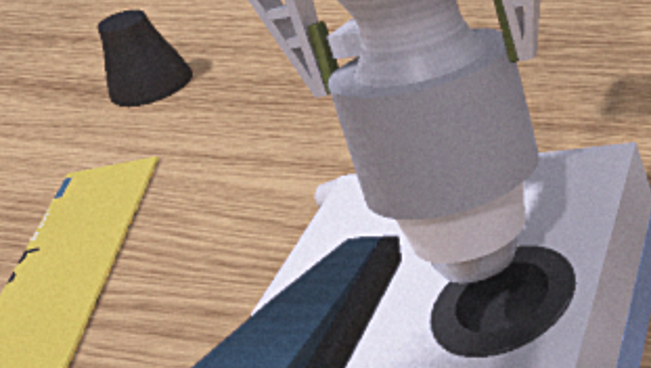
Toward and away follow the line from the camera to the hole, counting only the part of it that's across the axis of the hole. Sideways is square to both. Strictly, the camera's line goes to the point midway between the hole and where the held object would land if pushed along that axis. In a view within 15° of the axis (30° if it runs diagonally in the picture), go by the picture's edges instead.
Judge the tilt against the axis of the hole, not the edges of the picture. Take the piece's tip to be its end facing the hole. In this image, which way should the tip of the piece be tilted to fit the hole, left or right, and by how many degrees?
Right, 7.1 degrees
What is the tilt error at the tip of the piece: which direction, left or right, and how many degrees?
Left, 7.1°
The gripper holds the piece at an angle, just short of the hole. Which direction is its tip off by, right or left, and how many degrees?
Left, 7.1 degrees
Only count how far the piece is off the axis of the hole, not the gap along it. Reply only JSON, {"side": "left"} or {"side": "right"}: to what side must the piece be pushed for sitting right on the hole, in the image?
{"side": "right"}
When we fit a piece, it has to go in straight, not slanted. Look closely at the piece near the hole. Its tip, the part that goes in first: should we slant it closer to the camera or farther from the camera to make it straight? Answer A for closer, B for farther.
B
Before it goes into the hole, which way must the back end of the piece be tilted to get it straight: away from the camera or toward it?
The back end must be tilted 7.7° toward the camera.
